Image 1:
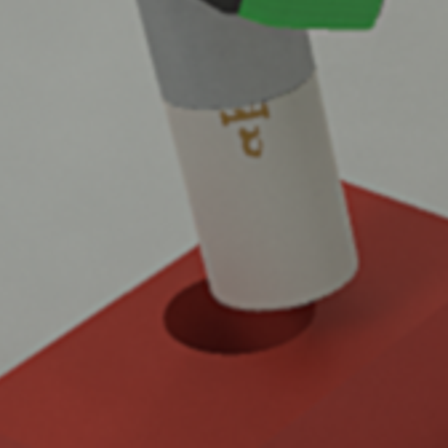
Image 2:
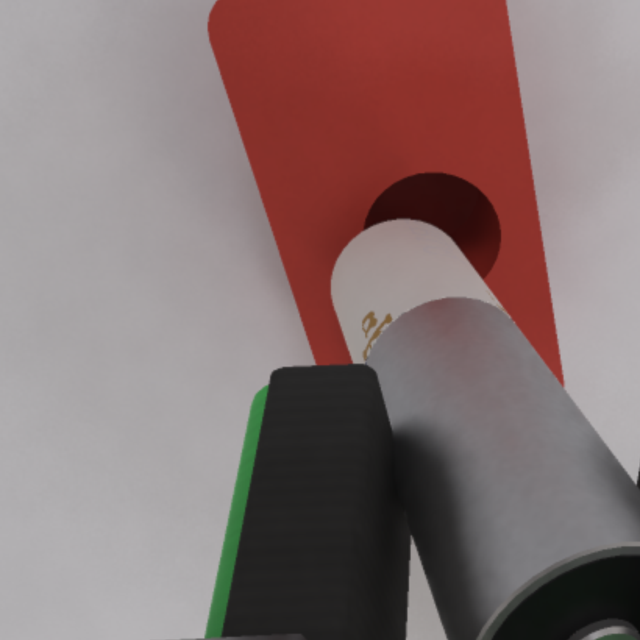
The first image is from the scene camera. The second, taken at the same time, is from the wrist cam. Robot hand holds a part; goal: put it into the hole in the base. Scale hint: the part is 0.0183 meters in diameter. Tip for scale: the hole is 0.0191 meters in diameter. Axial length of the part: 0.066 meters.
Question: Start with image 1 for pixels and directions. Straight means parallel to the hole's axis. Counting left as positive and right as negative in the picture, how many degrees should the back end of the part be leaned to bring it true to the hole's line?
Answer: -6°
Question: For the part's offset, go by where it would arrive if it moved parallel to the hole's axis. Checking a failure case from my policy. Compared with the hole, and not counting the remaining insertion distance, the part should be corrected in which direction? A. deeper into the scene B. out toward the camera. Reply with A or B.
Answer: A
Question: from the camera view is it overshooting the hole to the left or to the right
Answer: to the right
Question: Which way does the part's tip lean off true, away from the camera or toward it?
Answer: Toward
